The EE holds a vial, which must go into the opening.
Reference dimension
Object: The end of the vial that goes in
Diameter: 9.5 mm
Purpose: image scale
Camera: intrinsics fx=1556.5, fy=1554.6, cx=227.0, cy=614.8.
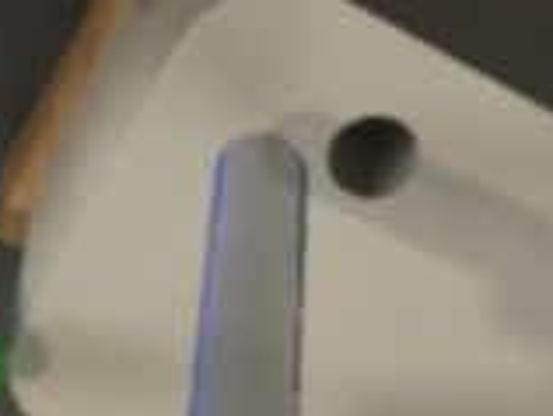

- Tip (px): (261, 170)
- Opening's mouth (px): (373, 157)
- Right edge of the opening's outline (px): (420, 153)
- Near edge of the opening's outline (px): (371, 115)
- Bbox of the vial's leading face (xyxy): [220, 132, 302, 206]
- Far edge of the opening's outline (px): (375, 198)
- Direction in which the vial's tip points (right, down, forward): [0.05, -0.72, 0.69]
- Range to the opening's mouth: 17.5 cm
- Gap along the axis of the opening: 8.0 mm
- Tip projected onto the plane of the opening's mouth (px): (260, 129)

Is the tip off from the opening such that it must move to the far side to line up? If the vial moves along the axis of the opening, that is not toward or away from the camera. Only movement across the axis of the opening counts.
Yes

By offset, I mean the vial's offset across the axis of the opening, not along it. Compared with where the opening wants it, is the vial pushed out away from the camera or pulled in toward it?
Pulled in

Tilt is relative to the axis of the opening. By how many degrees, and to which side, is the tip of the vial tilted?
3° to the right

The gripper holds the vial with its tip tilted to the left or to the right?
The tip is tilted to the right.

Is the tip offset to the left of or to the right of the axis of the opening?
Left

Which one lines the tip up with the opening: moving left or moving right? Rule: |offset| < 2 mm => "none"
Right
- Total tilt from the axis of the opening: 3°
